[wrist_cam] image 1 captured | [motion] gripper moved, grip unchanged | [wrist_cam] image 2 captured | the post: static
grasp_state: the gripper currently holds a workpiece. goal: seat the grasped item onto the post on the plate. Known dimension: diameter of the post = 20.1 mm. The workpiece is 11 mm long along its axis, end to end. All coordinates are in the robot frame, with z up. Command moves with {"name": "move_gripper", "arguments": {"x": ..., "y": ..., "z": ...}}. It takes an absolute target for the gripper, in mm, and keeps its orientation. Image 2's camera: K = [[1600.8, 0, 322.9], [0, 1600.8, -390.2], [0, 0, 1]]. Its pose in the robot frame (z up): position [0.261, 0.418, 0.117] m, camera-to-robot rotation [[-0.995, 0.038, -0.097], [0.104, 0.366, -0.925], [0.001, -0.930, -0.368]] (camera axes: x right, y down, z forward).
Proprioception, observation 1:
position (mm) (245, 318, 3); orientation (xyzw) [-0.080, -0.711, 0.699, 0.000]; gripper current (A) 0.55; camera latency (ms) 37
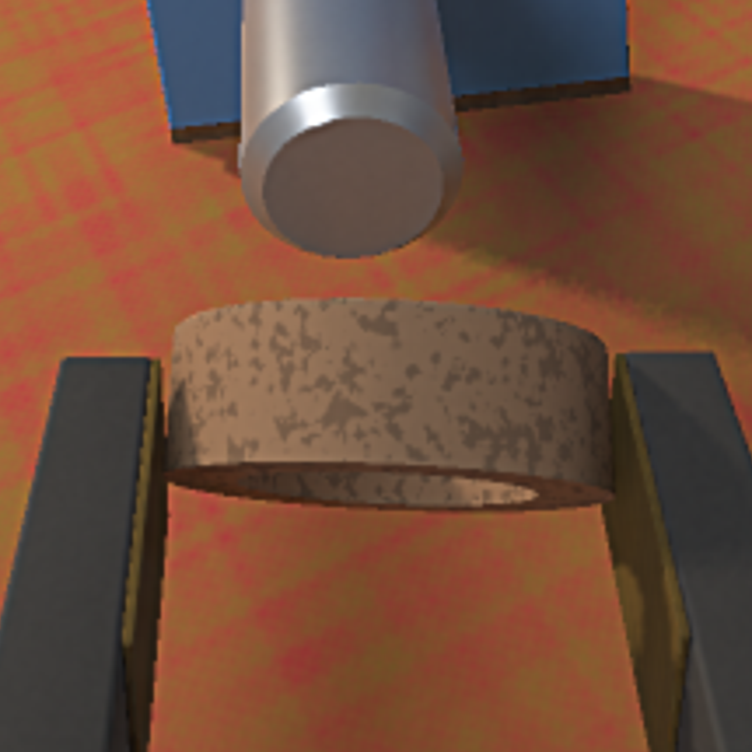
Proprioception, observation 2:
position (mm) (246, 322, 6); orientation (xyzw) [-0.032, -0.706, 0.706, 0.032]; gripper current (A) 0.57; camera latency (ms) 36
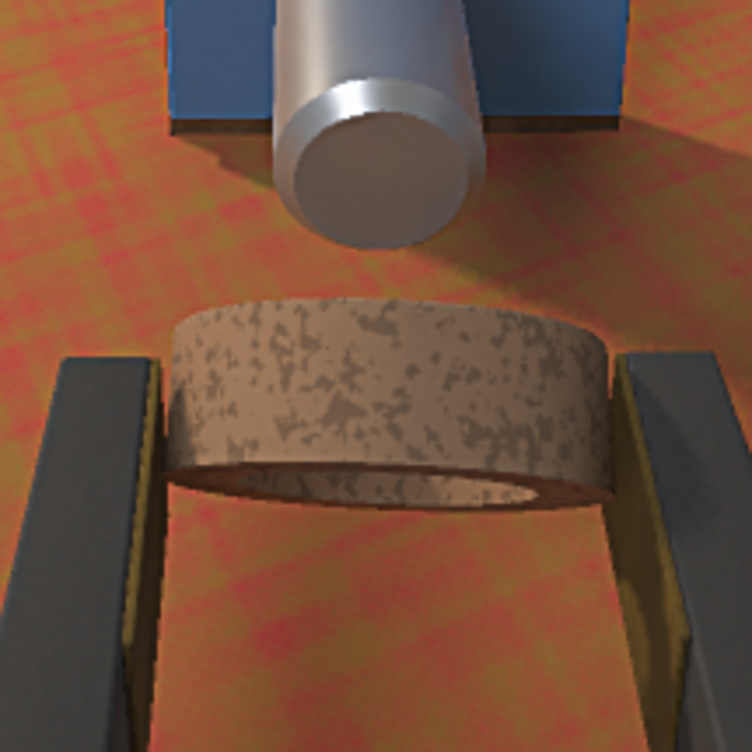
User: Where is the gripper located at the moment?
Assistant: (246, 322, 6)

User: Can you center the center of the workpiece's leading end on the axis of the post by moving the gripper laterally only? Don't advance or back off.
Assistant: {"name": "move_gripper", "arguments": {"x": 246, "y": 322, "z": 10}}
